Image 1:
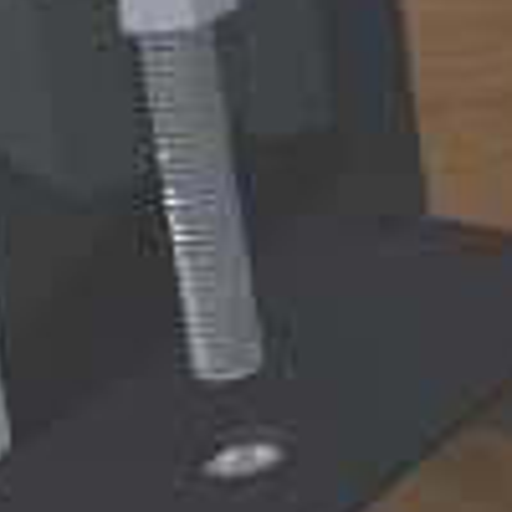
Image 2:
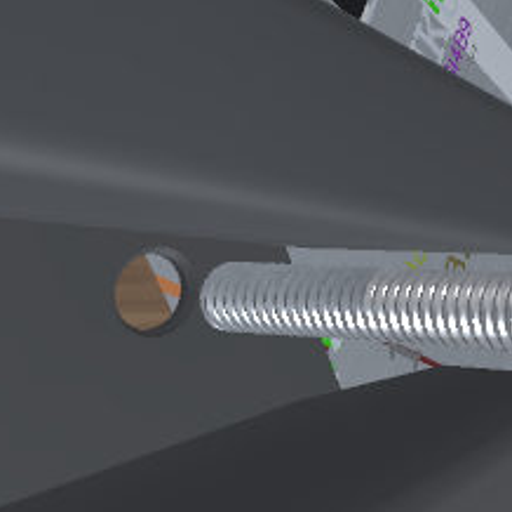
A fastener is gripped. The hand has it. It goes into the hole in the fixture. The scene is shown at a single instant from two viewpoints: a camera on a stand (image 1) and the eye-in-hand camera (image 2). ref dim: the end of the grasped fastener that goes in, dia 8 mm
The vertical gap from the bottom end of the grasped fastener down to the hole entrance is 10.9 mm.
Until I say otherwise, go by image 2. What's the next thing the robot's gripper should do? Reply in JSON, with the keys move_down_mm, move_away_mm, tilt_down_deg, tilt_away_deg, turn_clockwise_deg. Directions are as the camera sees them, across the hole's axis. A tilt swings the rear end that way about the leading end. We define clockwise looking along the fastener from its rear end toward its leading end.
{"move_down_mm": 0.0, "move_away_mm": -0.1, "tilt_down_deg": 0, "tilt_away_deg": 0, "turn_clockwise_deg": 0}
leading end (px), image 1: (228, 365)
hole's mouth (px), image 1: (241, 451)
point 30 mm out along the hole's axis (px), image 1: (202, 208)
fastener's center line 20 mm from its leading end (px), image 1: (202, 201)
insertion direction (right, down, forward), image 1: [0.08, 0.94, 0.34]
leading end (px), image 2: (228, 296)
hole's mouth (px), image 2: (157, 292)
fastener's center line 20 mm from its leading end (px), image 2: (373, 303)
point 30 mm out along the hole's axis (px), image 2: (365, 303)
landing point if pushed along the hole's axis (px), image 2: (158, 292)
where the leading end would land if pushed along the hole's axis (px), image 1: (242, 451)
